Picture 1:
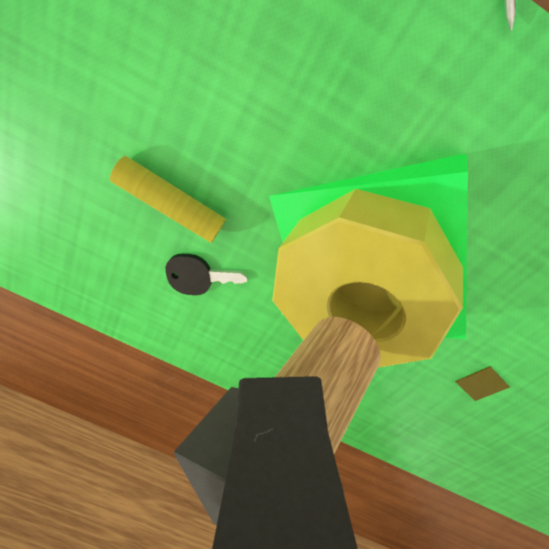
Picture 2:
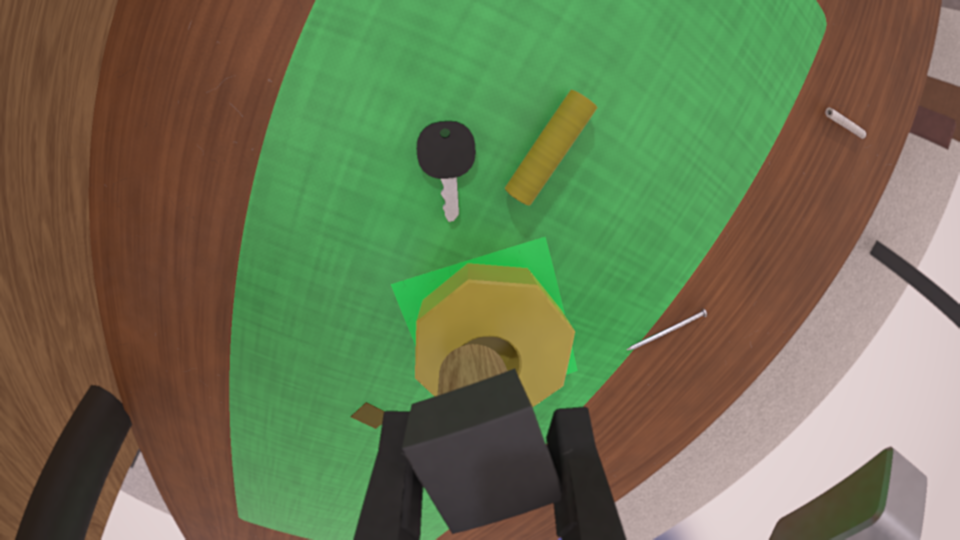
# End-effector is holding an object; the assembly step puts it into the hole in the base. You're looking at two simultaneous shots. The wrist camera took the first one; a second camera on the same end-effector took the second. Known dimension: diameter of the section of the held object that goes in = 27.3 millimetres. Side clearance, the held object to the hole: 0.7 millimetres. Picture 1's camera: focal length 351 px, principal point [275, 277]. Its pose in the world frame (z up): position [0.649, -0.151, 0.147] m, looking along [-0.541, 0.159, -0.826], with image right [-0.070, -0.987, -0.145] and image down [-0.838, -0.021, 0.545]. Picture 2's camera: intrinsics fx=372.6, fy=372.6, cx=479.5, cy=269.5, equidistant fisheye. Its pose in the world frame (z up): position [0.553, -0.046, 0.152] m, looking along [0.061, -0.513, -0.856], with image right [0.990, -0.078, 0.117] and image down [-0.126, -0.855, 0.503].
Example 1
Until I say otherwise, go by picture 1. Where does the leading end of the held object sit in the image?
[345, 346]
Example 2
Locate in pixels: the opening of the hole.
[364, 313]
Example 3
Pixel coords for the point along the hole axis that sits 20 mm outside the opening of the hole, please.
[352, 350]
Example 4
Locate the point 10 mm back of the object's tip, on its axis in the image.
[333, 364]
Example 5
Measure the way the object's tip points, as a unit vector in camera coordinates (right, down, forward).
[0.54, -0.49, 0.69]
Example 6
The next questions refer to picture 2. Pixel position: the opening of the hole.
[487, 366]
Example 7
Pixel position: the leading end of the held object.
[472, 376]
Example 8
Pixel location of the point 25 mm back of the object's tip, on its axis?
[477, 403]
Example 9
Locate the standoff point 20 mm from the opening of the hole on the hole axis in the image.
[490, 391]
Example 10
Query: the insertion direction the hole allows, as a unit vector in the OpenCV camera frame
[-0.04, -0.27, 0.96]
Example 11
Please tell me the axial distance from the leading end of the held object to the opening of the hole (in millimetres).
13.6 mm
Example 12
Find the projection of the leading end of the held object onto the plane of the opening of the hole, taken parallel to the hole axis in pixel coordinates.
[472, 359]
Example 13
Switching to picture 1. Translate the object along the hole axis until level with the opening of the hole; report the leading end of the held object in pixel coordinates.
[353, 323]
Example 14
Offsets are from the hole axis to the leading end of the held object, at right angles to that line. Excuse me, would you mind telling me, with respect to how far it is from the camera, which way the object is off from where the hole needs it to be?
Too far from the camera
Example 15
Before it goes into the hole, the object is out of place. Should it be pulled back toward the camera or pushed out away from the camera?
Pulled back
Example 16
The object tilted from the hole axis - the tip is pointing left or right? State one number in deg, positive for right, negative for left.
10
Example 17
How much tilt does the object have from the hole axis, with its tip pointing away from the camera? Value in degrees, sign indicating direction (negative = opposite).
1
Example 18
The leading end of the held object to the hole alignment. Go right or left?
Right
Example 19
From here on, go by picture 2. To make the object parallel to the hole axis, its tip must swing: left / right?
Right
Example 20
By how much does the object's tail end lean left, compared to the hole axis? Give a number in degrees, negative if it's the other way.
-3
